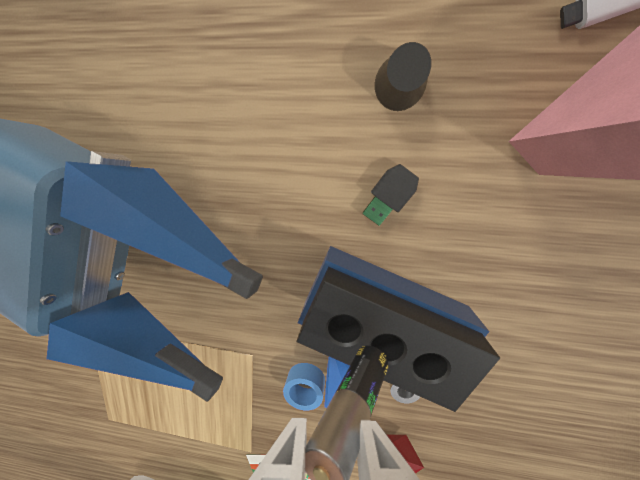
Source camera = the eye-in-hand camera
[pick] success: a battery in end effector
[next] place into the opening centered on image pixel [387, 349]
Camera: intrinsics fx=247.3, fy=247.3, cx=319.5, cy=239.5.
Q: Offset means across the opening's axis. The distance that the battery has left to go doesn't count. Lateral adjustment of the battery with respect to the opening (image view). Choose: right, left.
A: Right
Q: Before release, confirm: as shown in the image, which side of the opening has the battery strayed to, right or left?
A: Left
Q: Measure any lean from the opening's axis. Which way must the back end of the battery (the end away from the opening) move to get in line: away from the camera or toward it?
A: Away from the camera
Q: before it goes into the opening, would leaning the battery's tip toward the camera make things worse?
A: no
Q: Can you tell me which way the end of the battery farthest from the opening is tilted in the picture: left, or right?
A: Left
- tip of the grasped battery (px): (372, 359)
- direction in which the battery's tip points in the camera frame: [0.46, -0.21, 0.86]
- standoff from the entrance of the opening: 9.6 mm
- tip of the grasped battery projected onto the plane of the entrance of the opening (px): (371, 344)
